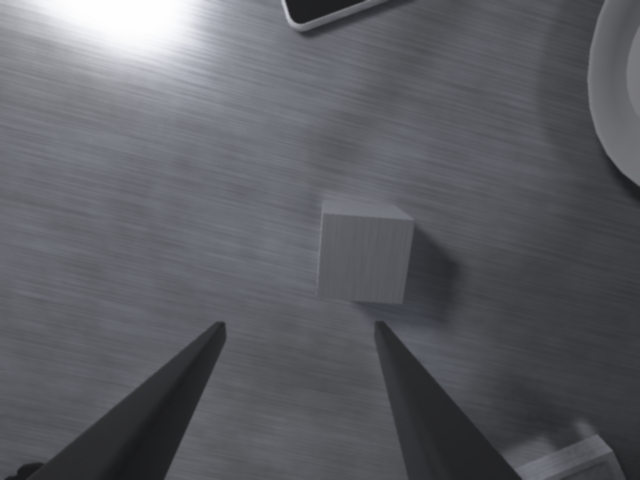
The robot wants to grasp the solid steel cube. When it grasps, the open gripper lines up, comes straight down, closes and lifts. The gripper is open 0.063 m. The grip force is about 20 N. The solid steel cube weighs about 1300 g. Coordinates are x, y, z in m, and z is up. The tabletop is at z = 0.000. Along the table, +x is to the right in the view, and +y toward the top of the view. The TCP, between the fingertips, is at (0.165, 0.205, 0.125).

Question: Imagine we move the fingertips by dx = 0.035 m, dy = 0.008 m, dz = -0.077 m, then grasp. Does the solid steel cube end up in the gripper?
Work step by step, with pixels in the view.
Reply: Open fingertips: (313, 256) and (411, 256)
Their height above the table: 0.048 m
Way in: clear.
The fingers overlap it by 0.007 m from their tips.
Width at the pads: 0.056 m
Once gripped, the pads press on it about 5° from head-on.
Weight: about 1300 g
Center of mass: (359, 247), 0.001 m horizontally from the middle of where it's gripped
The pads can hold that.
Answer: Yes.

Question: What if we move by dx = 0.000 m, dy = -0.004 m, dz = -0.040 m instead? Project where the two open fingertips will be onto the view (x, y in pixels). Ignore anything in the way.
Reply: (247, 297) and (362, 297)

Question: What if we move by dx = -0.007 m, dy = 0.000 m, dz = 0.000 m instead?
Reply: (208, 330) and (356, 329)

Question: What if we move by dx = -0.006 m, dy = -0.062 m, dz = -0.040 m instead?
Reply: (242, 387) and (348, 387)

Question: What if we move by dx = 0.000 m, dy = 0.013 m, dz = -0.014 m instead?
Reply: (232, 288) and (370, 287)

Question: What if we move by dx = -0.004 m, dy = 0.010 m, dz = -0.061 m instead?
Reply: (247, 260) and (352, 259)

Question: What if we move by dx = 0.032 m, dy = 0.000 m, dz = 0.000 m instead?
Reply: (301, 330) and (450, 329)

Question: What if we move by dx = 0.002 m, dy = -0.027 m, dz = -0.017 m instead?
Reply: (244, 360) and (371, 359)

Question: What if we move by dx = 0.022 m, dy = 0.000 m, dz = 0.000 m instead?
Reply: (278, 330) and (427, 329)
